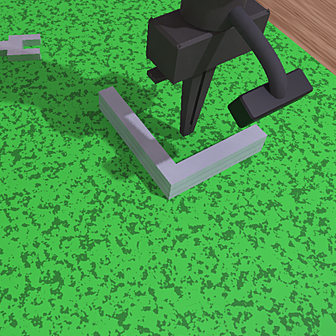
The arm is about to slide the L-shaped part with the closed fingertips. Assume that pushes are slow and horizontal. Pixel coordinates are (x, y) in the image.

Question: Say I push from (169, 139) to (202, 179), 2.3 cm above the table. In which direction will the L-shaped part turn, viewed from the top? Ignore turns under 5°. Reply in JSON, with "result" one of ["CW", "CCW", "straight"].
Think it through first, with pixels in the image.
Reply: In the image, it goes mostly down.
The center of mass is at (172, 146). Projected to the push's height, it's at (173, 142).
The push's line passes through the center of mass.
Pushing down, through the center of mass, slides it with almost no turn.
Answer: {"result": "straight"}
